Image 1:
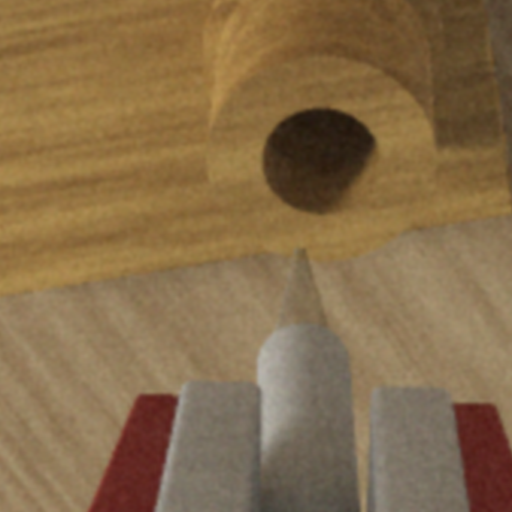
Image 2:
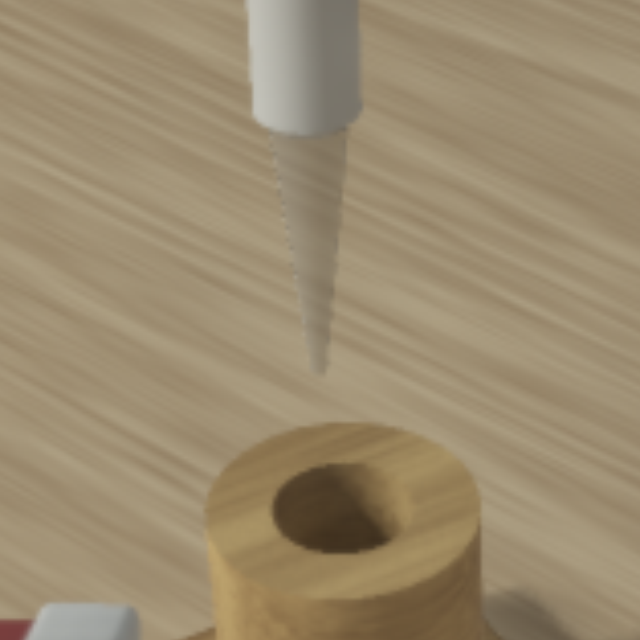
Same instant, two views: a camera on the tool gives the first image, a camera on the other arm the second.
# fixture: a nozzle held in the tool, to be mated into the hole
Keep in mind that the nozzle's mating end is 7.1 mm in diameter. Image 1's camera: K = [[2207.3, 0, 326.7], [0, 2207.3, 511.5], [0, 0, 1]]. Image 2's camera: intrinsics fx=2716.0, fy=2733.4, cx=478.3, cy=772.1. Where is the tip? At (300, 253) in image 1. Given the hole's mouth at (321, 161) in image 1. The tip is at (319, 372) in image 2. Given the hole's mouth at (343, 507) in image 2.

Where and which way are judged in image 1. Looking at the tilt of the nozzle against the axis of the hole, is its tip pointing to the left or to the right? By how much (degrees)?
left, 2°
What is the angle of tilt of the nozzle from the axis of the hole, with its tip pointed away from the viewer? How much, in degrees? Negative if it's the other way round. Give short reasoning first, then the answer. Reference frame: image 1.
If it were straight, the nozzle would be seen about 30° from end-on
It's seen about 25° from end-on
Its back end leans 30 - 25 = 5° toward the viewer, so its tip points away from the viewer
Answer: 5
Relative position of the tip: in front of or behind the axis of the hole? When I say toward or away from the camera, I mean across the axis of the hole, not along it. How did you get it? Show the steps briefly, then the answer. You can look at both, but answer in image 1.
Image 1: tip at (300, 253), hole at (321, 161)
Image 2: tip at (319, 372), hole at (343, 507)
Let g be the gap along the axis, d the offset away from image 1's camera, and s the offset to the right in image 1
s ≈ -2.1 mm
In image 1 it looks 10.1 mm out along the axis: 0.47 g + 0.88 d + 0.01 s = 10.1
In image 2 it looks 12.4 mm out along the axis: 0.78 g - 0.61 d + 0.15 s = 12.4
Solving: g = 17.8 mm, d = 2.0 mm
Answer: behind
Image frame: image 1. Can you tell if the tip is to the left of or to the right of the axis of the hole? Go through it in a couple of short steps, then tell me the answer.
Tip at (300, 253), hole at (321, 161)
Gap along the axis ≈ 18.0 mm
Pushed straight in, it lands at (303, 176)
Its miss has a component of 17.5 px to the left
Scale that way ≈ 8.51 px/mm
Offset = 17.5 / 8.51 = 2.1 mm
Answer: left
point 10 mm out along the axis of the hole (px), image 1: (320, 203)
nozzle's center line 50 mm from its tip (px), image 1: (308, 487)
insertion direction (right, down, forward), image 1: [0.01, -0.60, 0.80]
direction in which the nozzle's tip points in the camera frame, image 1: [-0.03, -0.53, 0.85]
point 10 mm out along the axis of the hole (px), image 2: (338, 425)
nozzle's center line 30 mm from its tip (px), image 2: (305, 66)
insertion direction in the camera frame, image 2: [0.01, 0.71, 0.70]
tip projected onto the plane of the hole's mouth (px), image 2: (327, 524)
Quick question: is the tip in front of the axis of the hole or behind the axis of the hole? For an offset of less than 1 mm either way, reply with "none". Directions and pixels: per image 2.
in front
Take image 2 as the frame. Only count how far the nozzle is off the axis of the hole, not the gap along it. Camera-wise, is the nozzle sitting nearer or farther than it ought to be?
nearer
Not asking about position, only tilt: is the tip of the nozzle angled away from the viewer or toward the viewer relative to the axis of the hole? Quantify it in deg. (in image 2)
toward, 5°
